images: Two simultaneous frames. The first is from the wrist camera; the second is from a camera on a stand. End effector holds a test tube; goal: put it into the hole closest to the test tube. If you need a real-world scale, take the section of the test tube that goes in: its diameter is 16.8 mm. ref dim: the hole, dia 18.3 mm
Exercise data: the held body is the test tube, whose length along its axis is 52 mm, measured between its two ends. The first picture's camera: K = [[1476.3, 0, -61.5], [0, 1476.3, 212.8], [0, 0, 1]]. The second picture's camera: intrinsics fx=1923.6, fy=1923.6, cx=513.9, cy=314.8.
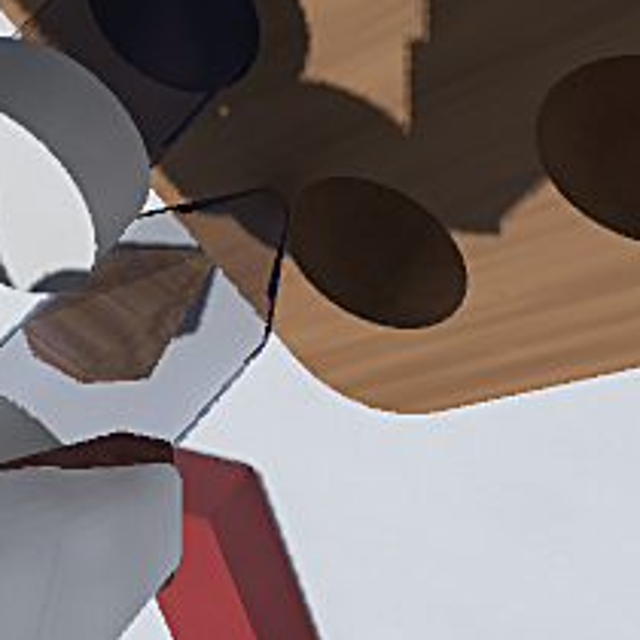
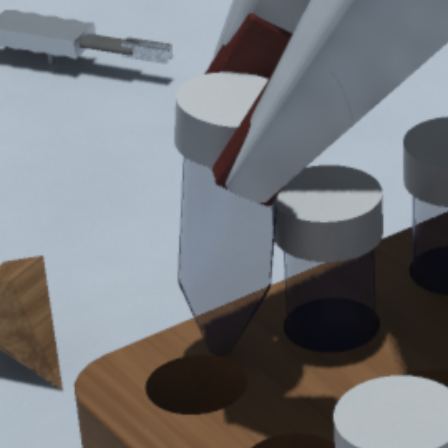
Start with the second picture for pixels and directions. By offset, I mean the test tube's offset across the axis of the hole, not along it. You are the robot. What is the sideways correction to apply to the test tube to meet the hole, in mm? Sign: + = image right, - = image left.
-4.8 mm

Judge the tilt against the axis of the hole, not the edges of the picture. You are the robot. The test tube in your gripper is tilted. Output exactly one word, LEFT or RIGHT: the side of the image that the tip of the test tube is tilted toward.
LEFT

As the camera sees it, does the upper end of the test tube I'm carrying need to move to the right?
No

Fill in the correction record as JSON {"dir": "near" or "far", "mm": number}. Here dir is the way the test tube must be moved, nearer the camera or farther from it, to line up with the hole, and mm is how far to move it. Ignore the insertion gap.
{"dir": "near", "mm": 9.3}
